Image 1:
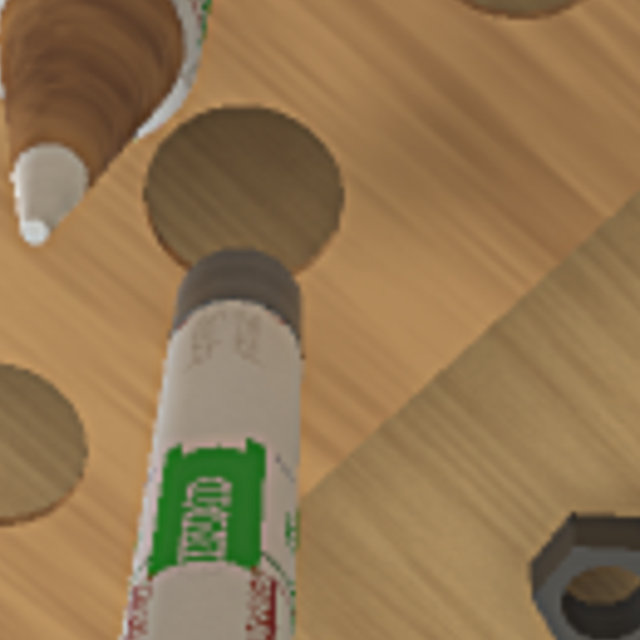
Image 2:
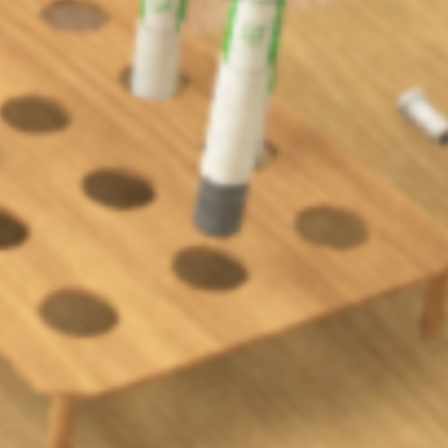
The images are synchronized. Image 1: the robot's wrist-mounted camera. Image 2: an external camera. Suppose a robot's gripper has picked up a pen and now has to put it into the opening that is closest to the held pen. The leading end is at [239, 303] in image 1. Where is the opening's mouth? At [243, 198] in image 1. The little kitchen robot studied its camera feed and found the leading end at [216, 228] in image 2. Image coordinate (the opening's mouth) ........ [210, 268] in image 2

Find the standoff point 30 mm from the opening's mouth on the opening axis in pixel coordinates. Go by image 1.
[222, 357]

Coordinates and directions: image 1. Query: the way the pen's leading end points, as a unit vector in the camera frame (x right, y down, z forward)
[0.08, -0.34, 0.93]

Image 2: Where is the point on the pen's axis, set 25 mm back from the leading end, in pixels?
[235, 124]

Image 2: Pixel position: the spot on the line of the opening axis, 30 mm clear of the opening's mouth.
[227, 152]

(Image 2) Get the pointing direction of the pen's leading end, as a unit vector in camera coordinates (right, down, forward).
[-0.14, 0.88, 0.44]

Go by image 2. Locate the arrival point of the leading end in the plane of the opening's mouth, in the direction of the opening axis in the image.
[208, 278]

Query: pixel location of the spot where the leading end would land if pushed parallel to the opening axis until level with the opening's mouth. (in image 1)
[247, 237]

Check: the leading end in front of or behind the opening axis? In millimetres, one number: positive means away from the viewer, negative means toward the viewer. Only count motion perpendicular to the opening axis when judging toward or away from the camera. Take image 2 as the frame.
-3.8

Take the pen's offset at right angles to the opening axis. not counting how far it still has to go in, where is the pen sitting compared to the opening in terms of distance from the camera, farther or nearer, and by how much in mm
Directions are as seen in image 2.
nearer, 3.8 mm

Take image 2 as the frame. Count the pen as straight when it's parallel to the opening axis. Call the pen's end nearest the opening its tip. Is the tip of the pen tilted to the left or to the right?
The tip is tilted to the left.

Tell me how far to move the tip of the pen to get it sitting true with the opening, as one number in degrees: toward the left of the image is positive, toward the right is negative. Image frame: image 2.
-2°

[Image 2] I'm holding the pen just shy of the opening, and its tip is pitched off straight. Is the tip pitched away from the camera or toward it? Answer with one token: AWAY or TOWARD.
TOWARD

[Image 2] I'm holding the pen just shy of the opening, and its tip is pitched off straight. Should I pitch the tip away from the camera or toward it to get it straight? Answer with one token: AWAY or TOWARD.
AWAY
